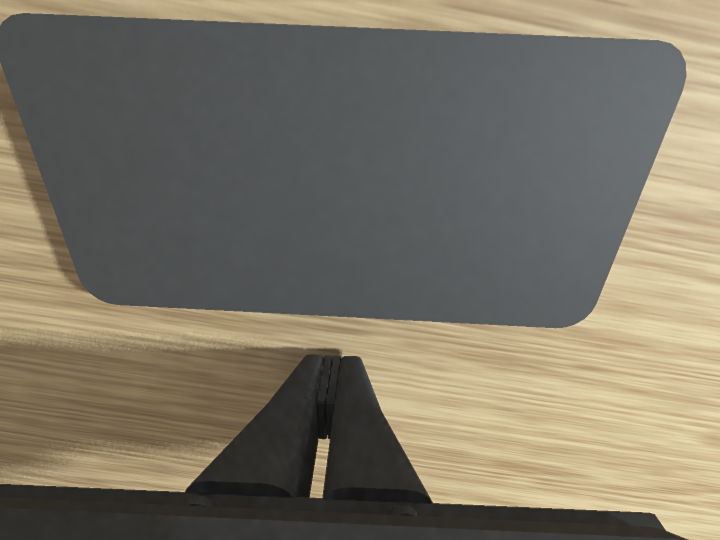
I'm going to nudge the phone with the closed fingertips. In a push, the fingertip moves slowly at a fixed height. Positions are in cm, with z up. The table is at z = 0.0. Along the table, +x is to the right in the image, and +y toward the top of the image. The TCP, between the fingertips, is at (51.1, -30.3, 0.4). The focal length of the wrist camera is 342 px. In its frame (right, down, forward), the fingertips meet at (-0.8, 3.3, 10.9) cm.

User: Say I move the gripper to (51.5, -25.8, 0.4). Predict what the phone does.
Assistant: It slides along with almost no turn.

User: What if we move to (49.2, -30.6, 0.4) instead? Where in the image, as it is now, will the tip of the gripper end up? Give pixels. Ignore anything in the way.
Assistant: (273, 376)

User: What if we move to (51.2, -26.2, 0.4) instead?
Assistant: (331, 253)
